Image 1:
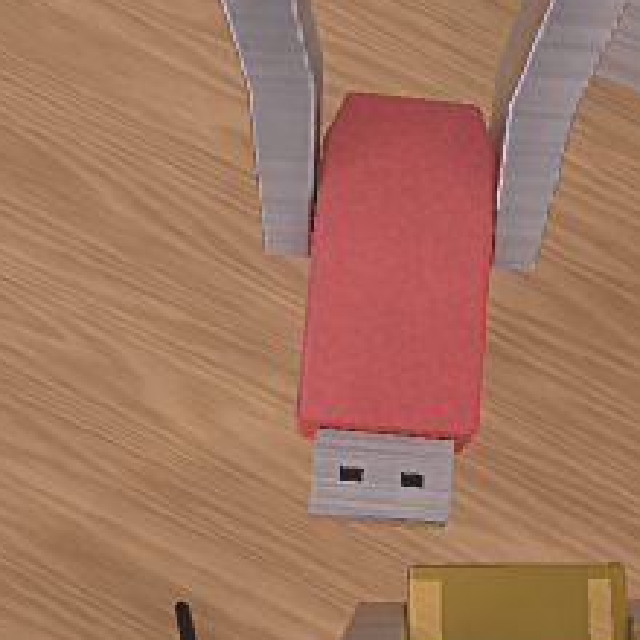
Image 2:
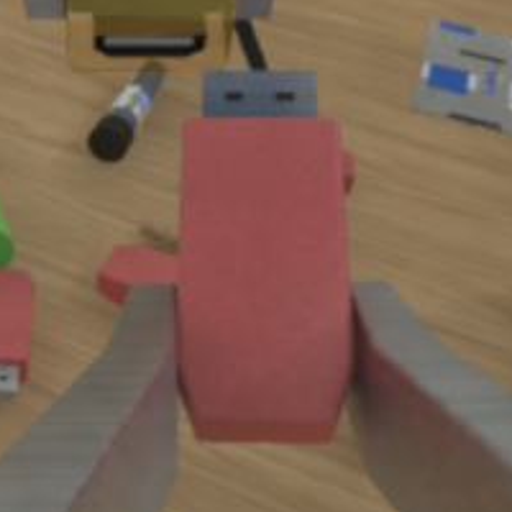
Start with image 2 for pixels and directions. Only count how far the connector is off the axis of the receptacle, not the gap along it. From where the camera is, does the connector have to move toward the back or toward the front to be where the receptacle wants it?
front
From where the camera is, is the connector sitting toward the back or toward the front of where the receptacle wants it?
back
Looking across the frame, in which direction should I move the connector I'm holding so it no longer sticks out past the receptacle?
To the left.
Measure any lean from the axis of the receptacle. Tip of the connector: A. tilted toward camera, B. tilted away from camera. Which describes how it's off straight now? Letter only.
B
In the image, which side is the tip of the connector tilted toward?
Right
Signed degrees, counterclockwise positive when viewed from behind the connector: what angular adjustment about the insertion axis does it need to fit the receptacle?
-6.5
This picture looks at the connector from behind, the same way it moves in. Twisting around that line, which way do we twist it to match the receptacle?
Clockwise.
